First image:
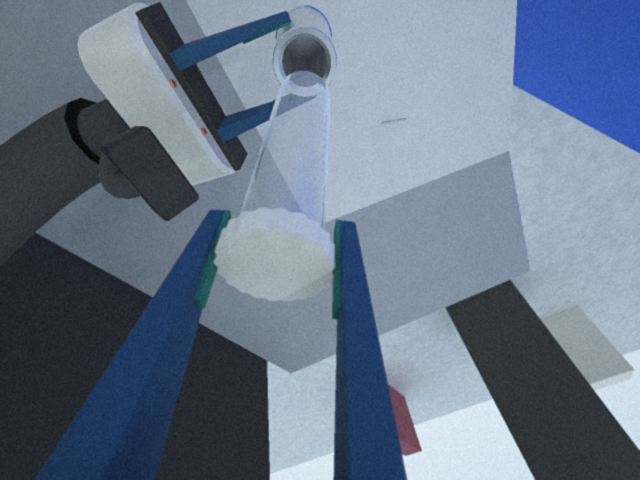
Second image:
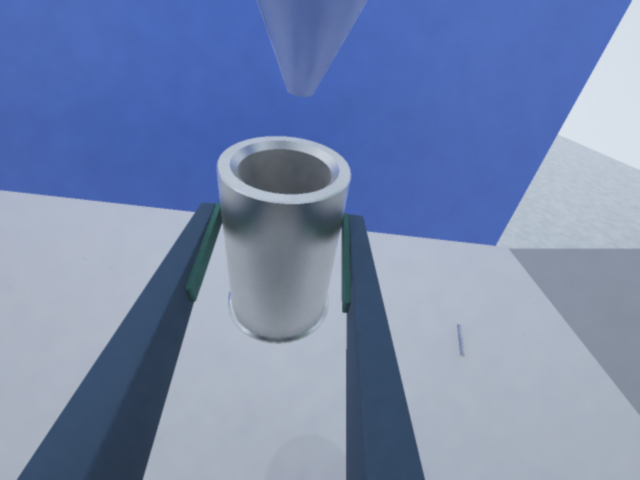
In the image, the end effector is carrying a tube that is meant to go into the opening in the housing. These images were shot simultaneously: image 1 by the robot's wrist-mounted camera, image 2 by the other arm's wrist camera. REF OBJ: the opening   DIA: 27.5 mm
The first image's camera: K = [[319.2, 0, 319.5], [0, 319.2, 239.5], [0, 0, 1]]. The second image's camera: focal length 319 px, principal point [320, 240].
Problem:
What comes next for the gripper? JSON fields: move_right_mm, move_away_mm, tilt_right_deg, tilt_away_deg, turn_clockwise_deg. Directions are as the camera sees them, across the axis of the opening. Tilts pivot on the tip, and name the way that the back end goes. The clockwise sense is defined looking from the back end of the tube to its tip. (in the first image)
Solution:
{"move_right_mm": -1.2, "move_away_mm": -2.5, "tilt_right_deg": 5, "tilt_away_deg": -4, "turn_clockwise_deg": 0}
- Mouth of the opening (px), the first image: [305, 64]
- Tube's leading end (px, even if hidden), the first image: [307, 79]
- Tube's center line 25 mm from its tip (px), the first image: [304, 99]
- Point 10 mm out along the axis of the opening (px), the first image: [305, 69]
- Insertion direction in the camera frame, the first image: [-0.05, -0.69, 0.72]
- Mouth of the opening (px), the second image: [285, 164]
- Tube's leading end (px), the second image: [300, 90]
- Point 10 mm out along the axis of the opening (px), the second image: [287, 130]
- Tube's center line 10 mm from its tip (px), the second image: [304, 46]
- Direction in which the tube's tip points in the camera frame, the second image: [-0.14, 0.67, 0.73]
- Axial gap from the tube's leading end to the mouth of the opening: 0.0205 m
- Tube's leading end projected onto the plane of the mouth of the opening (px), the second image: [295, 164]
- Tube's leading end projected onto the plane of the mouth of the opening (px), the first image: [307, 68]
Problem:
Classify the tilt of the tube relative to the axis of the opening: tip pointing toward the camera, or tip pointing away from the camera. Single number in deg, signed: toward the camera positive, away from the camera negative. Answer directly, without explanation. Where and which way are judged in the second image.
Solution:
-6.2
